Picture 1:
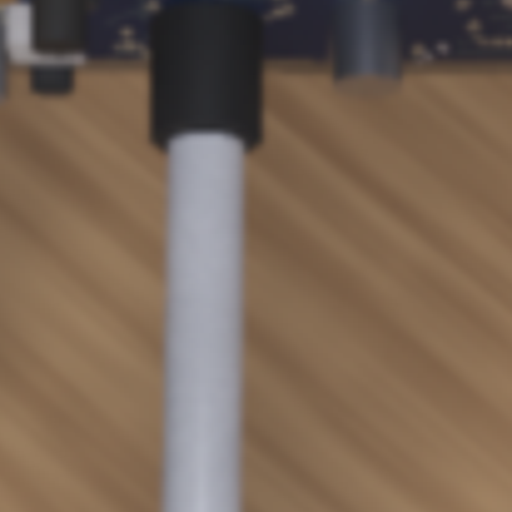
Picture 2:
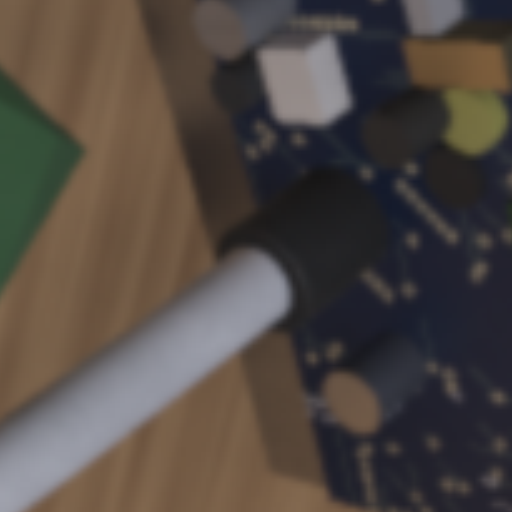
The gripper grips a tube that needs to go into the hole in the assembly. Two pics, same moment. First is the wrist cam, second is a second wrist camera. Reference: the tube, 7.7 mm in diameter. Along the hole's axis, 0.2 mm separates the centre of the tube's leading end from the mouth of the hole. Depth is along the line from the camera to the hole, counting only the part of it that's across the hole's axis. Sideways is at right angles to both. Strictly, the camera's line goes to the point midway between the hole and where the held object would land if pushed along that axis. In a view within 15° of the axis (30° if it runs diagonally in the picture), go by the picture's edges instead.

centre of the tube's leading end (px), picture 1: x=206, y=145
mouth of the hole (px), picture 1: x=206, y=143
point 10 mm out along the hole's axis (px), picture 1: x=205, y=238
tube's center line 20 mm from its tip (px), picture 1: x=203, y=338
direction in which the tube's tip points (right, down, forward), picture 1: [0.01, -0.97, 0.26]
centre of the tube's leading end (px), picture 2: x=258, y=282
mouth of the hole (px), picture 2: x=259, y=282
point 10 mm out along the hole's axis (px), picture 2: x=191, y=334
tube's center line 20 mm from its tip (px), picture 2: x=116, y=388
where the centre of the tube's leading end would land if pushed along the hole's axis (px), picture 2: x=259, y=282
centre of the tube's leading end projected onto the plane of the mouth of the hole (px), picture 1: x=206, y=143

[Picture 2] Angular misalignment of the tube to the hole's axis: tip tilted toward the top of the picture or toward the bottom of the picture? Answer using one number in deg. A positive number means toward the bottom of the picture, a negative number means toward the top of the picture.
0.4

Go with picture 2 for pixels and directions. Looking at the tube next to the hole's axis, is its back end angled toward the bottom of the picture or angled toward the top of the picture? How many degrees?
up, 0.4°
